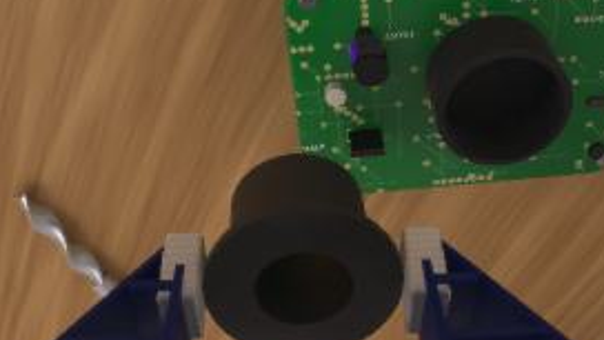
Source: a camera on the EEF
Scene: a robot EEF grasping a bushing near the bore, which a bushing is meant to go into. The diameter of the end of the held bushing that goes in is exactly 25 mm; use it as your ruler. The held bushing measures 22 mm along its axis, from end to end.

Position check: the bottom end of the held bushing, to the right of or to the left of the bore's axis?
left
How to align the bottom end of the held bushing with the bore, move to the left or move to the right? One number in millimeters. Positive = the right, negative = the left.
44.2
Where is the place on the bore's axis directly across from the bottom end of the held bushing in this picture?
(529, 168)
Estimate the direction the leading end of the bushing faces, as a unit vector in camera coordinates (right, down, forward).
[-0.07, -0.63, 0.77]
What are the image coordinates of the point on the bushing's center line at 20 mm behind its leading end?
(303, 281)
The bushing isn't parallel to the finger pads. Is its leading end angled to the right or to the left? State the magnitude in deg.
left, 2.3°
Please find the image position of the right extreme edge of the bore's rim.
(565, 99)
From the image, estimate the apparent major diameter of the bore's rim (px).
124 px
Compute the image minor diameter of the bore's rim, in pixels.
99 px
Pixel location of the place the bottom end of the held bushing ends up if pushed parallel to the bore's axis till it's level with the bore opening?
(295, 148)
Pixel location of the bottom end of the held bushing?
(297, 208)
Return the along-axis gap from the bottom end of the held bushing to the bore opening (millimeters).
18.9 mm
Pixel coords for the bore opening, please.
(506, 111)
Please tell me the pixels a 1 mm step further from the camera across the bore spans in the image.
3.9
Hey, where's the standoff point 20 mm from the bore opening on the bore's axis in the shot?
(530, 171)
